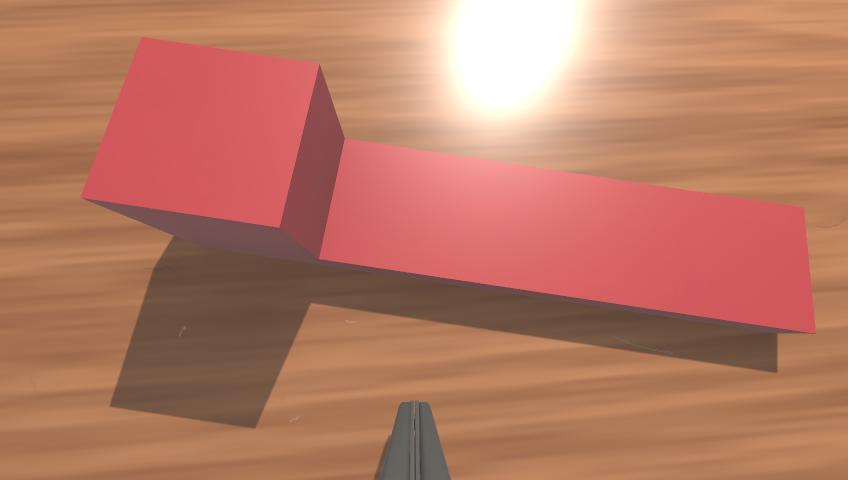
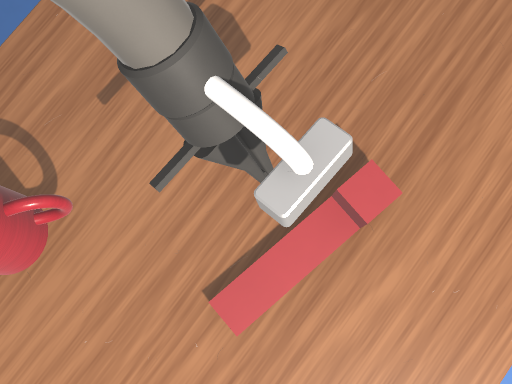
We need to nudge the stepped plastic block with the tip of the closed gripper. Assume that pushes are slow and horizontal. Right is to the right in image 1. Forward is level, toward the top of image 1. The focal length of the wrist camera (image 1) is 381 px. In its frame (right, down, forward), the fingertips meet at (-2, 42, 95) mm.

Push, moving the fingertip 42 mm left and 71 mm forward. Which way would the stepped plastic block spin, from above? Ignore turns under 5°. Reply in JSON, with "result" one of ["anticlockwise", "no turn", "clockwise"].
{"result": "clockwise"}

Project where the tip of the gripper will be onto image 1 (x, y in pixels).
(270, 146)

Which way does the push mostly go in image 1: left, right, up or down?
up

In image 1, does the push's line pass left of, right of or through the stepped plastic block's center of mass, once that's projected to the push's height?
Left of it
